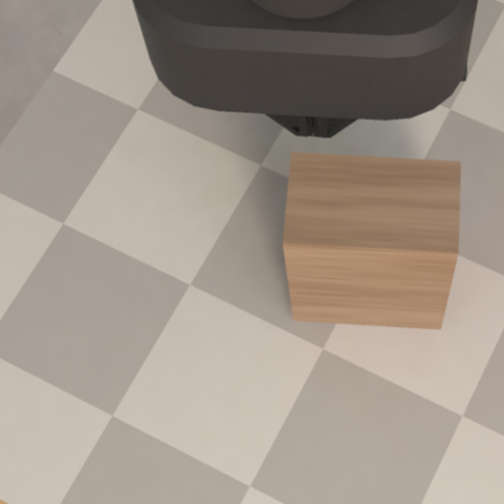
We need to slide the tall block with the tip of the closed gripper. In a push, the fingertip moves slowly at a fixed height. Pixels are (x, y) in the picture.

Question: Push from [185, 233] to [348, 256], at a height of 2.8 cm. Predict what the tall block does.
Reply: It slides along with almost no turn.
